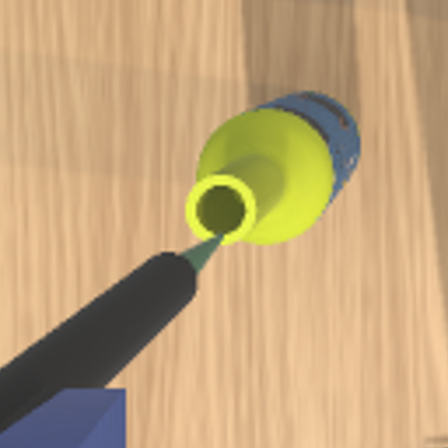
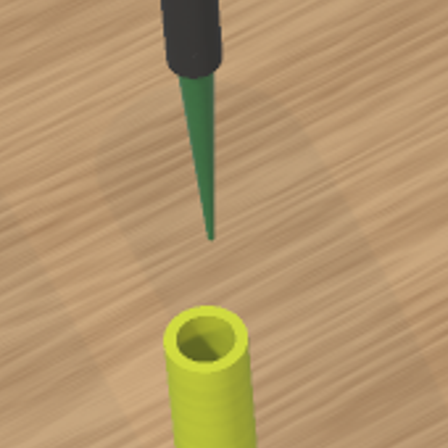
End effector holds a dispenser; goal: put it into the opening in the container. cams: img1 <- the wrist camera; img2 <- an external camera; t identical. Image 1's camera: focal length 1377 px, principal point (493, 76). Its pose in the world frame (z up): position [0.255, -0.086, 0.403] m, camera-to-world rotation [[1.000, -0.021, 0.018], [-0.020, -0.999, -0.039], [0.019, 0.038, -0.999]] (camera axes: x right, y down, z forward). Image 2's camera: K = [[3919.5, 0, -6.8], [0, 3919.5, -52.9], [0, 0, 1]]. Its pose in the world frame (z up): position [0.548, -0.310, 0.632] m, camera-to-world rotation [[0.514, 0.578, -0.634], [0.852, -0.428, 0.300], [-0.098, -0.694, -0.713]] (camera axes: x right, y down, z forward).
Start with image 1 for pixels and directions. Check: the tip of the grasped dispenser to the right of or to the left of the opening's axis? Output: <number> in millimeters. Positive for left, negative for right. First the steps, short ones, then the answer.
Tip at (221, 236), opening at (220, 210)
Gap along the axis ≈ 30.6 mm
Pushed straight in, it lands at (249, 211)
Its miss has a component of 28.9 px right
Scale that way ≈ 5.28 px/mm
Offset = 28.9 / 5.28 = 5.5 mm
=> -5.5
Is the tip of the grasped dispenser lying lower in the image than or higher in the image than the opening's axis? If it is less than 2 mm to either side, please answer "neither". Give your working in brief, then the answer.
Tip at (221, 236), opening at (220, 210)
Gap along the axis ≈ 30.6 mm
Pushed straight in, it lands at (249, 211)
Its miss has a component of 1.7 px toward the bottom of the picture
Scale that way ≈ 5.24 px/mm
Offset = 1.7 / 5.24 = 0.3 mm
=> neither
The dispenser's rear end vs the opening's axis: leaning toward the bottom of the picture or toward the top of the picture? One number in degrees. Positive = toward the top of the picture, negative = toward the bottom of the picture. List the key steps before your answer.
Tip at (221, 236)
50 mm back along its center line: (153, 294)
If it were straight, that would be at (153, 294)
The difference has a component of 0.0 px toward the bottom of the picture
At about 7.54 px/mm, that's 0.0 / 7.54 = 0.0 mm
Its rear end leans asin(0.0 / 50) = 0° that way
=> 0
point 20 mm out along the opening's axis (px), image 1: (200, 225)
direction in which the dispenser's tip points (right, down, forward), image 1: [-0.02, -0.04, 1.00]
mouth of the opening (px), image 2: (205, 338)
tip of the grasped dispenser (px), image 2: (211, 237)
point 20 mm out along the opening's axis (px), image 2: (198, 258)
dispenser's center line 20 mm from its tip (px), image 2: (203, 151)
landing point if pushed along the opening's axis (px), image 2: (222, 362)
